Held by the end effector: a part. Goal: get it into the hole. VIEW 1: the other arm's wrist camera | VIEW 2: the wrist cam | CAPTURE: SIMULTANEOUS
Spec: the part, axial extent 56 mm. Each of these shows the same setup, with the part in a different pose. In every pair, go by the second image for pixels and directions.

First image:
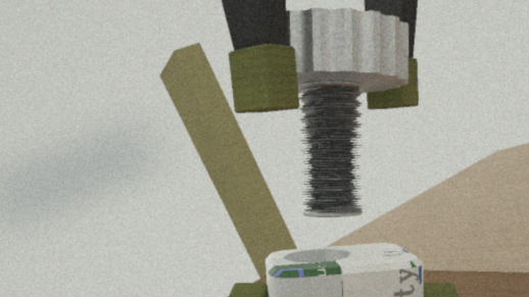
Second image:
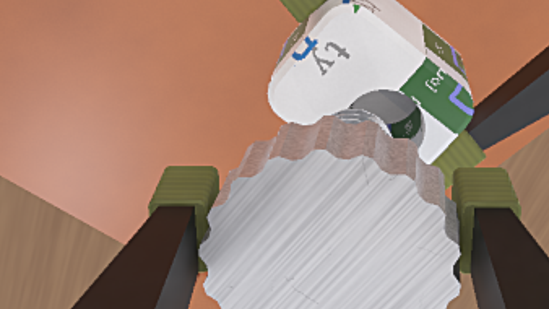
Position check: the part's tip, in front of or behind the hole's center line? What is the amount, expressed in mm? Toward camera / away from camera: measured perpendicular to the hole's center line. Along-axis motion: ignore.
0 mm
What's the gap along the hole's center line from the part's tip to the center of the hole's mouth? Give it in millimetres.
12 mm

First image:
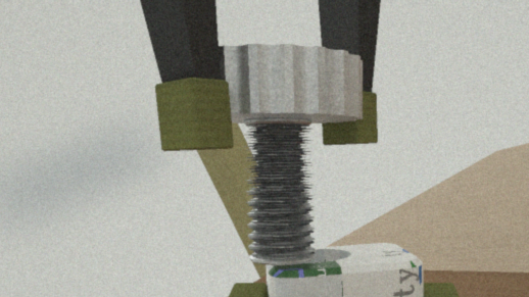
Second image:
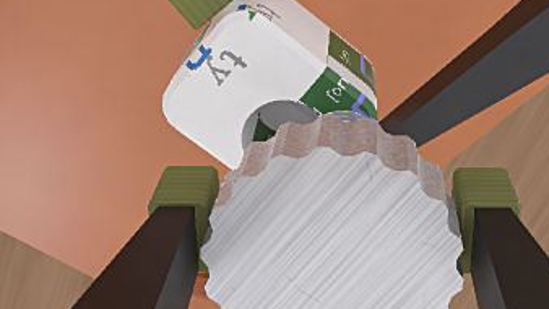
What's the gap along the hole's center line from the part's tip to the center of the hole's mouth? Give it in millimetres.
1 mm

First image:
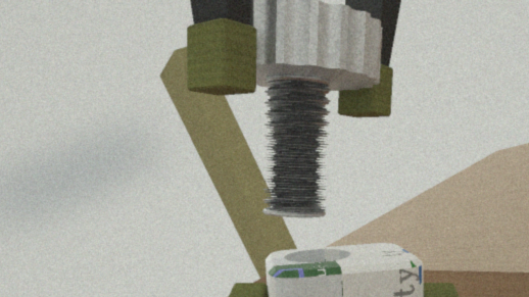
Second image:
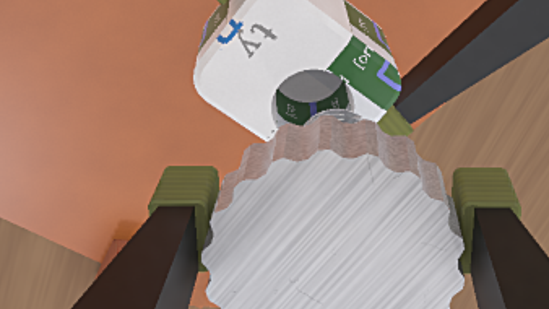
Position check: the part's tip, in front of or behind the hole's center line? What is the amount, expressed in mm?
5 mm behind
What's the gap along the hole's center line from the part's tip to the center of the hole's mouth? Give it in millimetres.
13 mm
